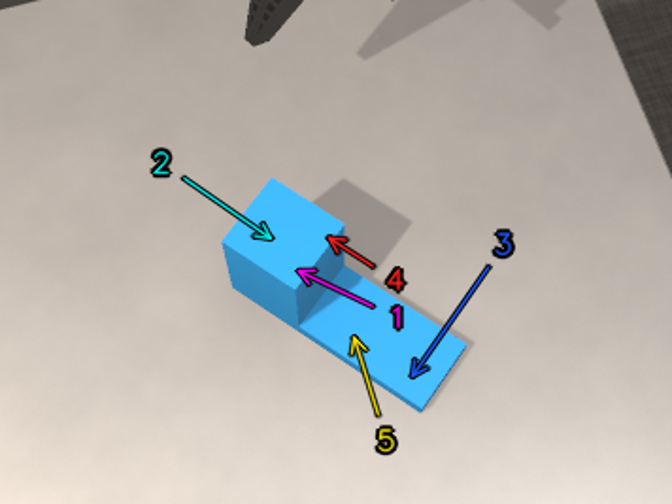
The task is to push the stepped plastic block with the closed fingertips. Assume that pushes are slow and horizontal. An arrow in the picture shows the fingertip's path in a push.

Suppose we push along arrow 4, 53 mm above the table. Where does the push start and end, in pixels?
From [373, 266] to [329, 238]

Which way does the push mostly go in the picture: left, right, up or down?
left

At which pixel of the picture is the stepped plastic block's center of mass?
[306, 274]

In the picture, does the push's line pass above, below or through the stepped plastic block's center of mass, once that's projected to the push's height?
Above it

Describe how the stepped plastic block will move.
It slides, and turns counterclockwise by about 15° (seen from above).
